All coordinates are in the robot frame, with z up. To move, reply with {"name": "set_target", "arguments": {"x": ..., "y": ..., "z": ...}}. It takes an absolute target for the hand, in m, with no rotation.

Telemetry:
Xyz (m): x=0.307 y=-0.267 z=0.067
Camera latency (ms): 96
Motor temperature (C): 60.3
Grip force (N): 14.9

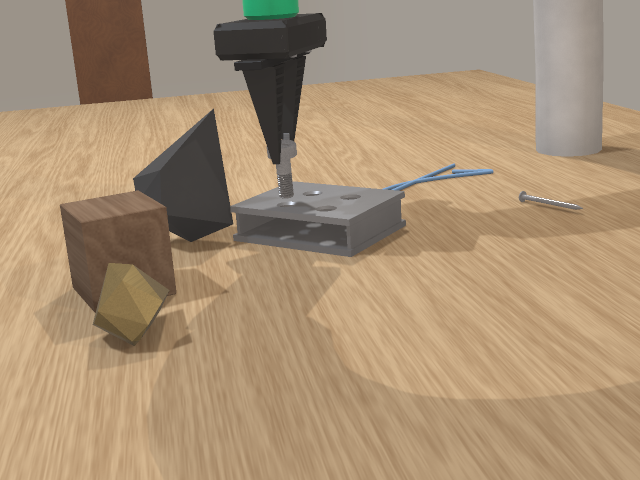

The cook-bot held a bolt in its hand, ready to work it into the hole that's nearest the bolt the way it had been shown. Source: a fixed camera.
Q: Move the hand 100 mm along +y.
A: {"name": "set_target", "arguments": {"x": 0.307, "y": -0.167, "z": 0.067}}
